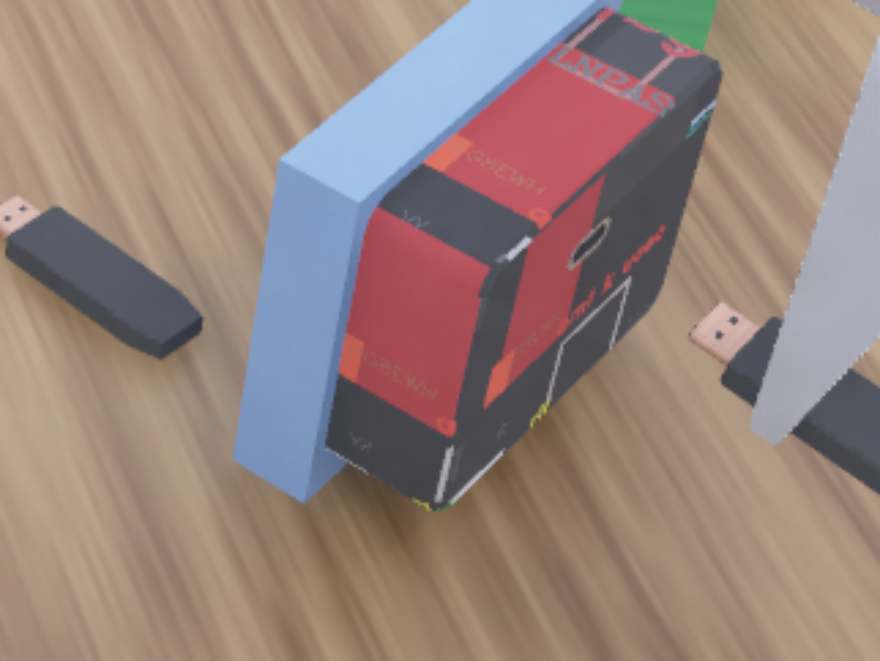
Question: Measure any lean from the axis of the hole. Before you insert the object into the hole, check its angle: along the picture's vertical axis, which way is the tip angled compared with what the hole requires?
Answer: Up

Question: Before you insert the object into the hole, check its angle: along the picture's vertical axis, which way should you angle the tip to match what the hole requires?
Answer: Down

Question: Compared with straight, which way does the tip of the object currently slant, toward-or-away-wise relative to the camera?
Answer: Toward the camera

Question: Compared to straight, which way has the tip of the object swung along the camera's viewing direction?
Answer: Toward the camera

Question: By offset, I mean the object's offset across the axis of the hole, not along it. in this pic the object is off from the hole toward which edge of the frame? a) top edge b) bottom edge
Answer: b

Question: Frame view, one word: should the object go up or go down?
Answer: up
